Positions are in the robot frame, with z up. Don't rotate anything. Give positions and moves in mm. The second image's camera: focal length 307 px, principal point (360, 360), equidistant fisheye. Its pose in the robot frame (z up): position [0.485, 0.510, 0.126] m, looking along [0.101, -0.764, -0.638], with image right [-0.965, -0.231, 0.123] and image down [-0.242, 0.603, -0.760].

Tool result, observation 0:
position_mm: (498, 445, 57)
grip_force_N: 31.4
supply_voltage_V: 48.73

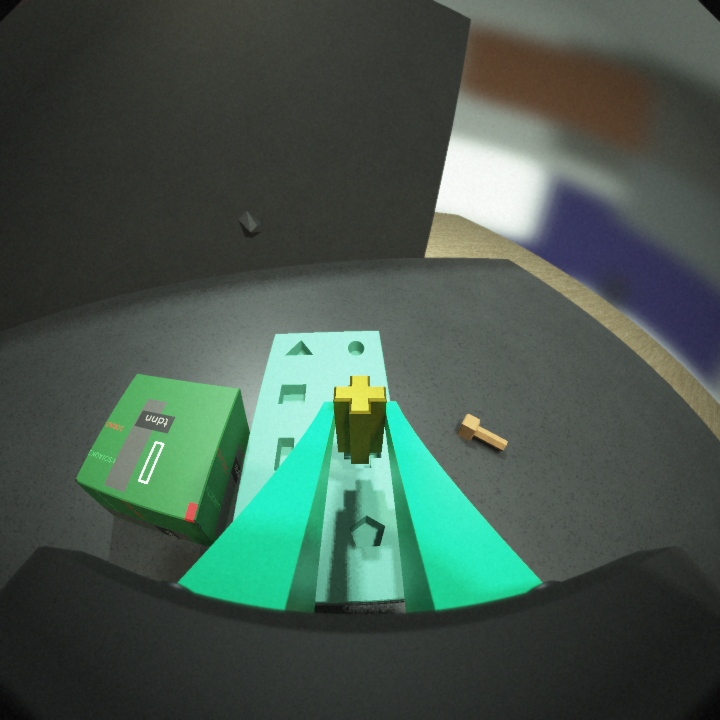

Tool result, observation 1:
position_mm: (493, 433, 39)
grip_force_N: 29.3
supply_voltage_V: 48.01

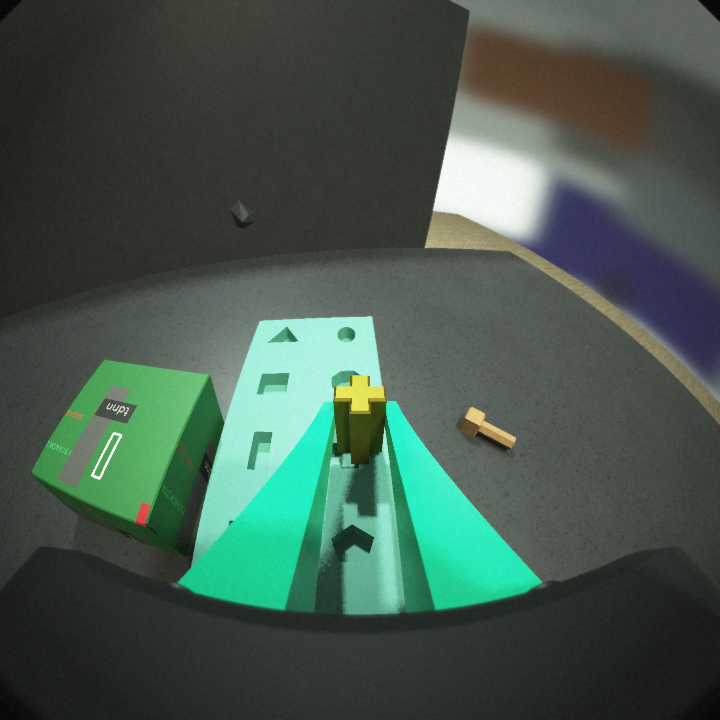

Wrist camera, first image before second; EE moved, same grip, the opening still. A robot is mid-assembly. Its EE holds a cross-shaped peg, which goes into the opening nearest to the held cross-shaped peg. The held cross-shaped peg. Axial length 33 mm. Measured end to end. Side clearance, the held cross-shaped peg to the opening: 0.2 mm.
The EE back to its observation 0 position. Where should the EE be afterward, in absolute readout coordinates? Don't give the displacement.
(498, 445, 57)

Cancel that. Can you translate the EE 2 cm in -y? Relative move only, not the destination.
(0, -20, 0)

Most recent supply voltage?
48.01 V
